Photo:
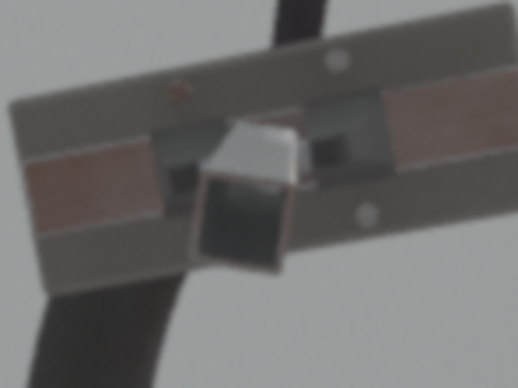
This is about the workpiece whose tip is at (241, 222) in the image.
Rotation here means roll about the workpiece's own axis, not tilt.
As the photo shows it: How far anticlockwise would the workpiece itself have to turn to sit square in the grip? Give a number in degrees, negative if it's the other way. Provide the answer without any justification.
19
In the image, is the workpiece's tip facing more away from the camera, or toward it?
Toward
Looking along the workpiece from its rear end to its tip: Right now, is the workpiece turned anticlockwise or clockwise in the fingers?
Anticlockwise
